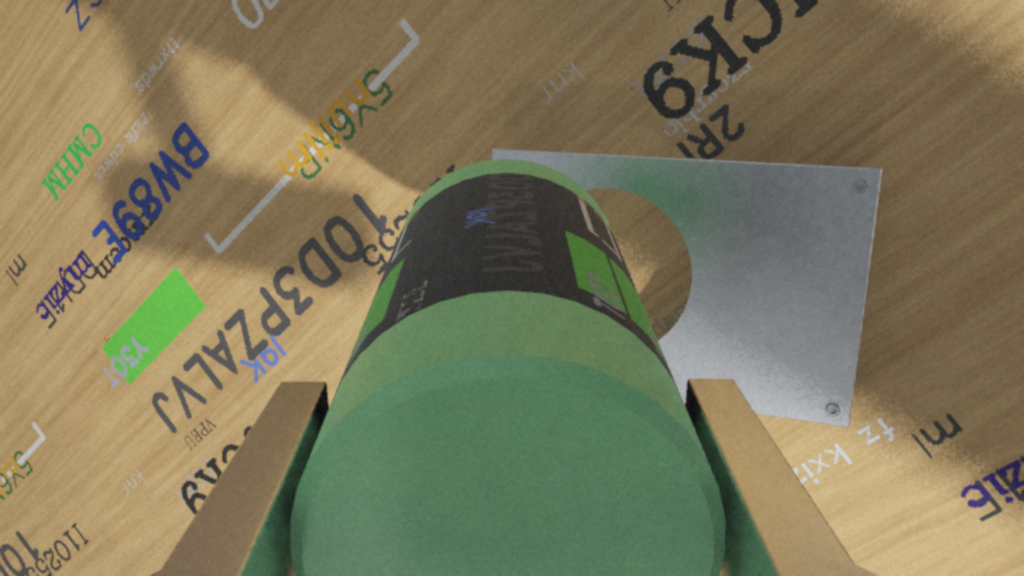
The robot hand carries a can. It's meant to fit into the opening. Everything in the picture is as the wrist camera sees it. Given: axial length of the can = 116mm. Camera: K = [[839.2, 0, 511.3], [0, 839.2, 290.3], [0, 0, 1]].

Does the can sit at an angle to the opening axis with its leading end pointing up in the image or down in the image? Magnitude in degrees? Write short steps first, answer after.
Leading end at [506, 266]
50 mm back along its center line: [506, 347]
If it were straight, that would be at [420, 313]
The difference has a component of 30.4 px down in the image
At about 4.76 px/mm, that's 30.4 / 4.76 = 6.4 mm
Its rear end leans asin(6.4 / 50) = 7° that way, so its leading end points up in the image
Answer: up, 7 deg

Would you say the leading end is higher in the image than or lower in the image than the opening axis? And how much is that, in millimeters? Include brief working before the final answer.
Leading end at [506, 266], opening at [605, 273]
Gap along the axis ≈ 74.2 mm
Pushed straight in, it lands at [583, 224]
Its miss has a component of 47.5 px up in the image
Scale that way ≈ 2.91 px/mm
Offset = 47.5 / 2.91 = 16.3 mm
Answer: higher, 16.3 mm

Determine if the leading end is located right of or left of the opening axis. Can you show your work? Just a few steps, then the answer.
Leading end at [506, 266], opening at [605, 273]
Gap along the axis ≈ 74.2 mm
Pushed straight in, it lands at [583, 224]
Its miss has a component of 23.9 px left
Scale that way ≈ 2.88 px/mm
Offset = 23.9 / 2.88 = 8.3 mm
Answer: left

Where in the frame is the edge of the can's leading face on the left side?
[404, 271]

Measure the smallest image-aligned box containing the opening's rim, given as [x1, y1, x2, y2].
[526, 188, 691, 354]

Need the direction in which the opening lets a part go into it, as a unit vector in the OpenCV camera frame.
[0.34, -0.22, 0.91]

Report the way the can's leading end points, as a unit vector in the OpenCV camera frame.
[-0.01, -0.35, 0.94]

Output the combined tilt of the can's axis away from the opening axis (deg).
22 deg
